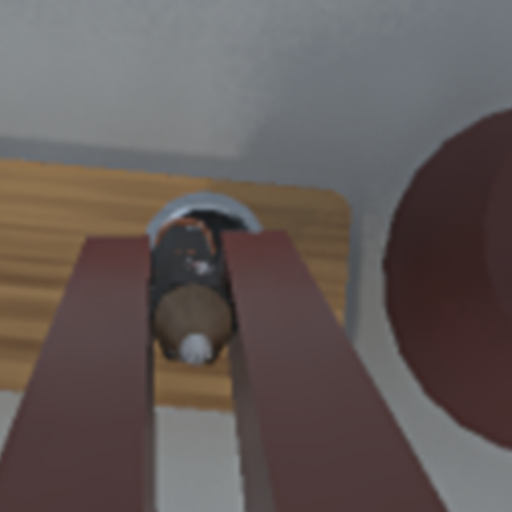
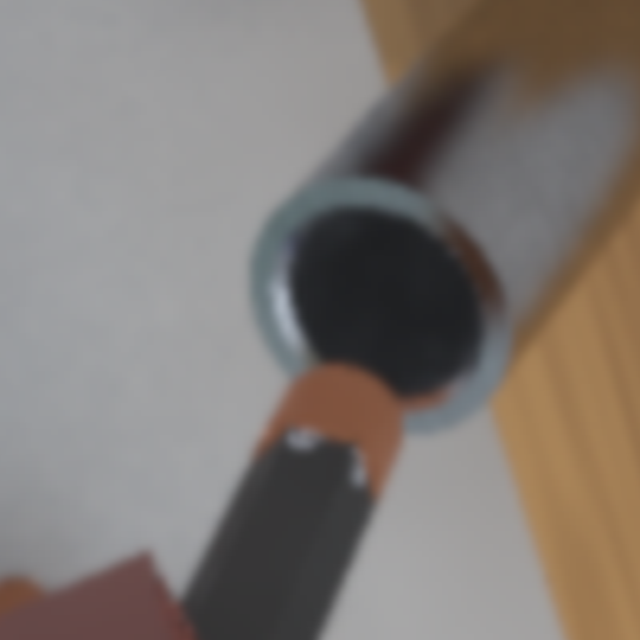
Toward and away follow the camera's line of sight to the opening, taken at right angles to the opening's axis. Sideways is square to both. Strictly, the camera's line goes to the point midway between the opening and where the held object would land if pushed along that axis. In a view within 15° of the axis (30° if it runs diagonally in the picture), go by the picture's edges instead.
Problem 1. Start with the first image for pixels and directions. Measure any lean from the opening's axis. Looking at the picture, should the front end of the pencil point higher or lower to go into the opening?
lower
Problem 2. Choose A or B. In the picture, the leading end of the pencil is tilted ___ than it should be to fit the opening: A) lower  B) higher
B
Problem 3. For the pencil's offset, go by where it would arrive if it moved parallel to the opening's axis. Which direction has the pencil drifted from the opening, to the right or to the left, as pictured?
It has drifted to the left.
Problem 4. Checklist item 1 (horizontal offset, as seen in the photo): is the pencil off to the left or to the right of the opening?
Left
